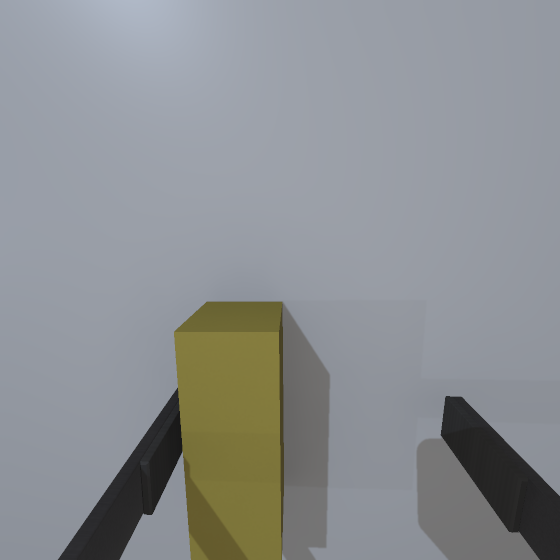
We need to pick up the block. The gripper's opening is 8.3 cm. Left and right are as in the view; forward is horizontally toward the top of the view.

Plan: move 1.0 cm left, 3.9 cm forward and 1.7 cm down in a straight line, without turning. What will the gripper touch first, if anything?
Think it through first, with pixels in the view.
Path of the gripper's tip: (316, 410) to (287, 287)
Height above the table: 0.8 cm to -0.9 cm
After 2.0 cm, a finger hits the table at (425, 372).
Answer: The table
